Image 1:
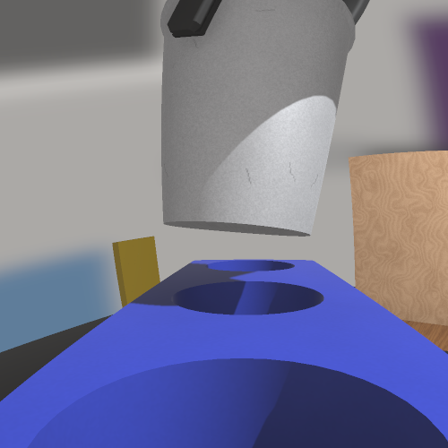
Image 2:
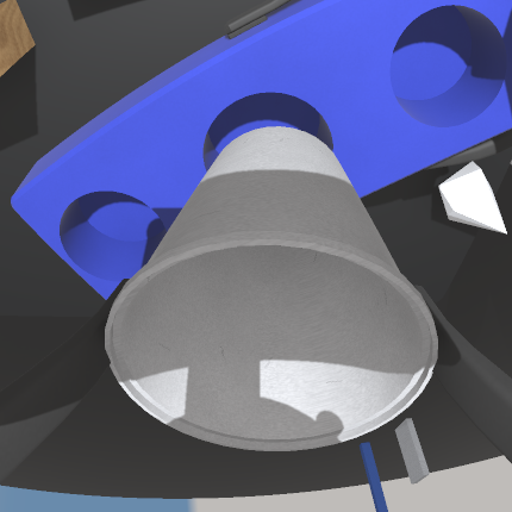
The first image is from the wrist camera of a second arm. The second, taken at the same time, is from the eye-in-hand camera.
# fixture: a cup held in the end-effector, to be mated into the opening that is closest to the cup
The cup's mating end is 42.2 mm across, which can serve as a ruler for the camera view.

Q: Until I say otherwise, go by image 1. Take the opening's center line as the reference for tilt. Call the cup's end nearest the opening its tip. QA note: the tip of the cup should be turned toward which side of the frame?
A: Right
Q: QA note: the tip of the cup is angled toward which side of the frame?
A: Left
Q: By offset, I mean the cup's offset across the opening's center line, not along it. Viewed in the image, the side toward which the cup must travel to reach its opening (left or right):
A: Right
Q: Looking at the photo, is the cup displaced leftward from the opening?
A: Yes
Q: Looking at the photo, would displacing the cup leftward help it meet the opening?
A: No
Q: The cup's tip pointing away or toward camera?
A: toward
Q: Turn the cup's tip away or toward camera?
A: away
